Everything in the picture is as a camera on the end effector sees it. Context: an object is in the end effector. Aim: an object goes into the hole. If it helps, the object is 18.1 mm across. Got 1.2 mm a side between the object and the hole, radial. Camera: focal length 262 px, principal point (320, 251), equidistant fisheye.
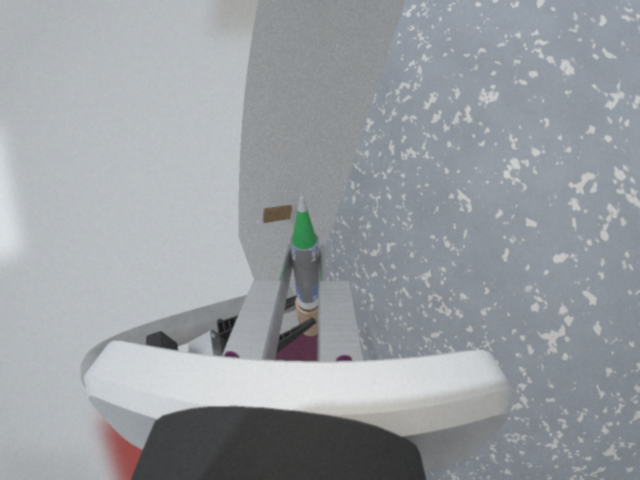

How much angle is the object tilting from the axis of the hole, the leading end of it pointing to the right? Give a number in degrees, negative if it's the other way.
0
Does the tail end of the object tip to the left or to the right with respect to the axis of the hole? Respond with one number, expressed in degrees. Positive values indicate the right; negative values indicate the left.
0
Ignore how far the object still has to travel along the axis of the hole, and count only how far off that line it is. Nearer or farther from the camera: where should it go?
farther
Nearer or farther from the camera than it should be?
nearer
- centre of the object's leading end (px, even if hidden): (308, 300)
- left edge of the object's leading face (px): (298, 301)
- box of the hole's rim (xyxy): [298, 292, 319, 311]
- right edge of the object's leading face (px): (318, 299)
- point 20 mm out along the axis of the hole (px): (308, 290)
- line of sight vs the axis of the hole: 31°
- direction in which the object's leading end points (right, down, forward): [0.00, 0.67, 0.74]
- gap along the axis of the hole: 27.6 mm
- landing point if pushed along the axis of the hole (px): (309, 316)
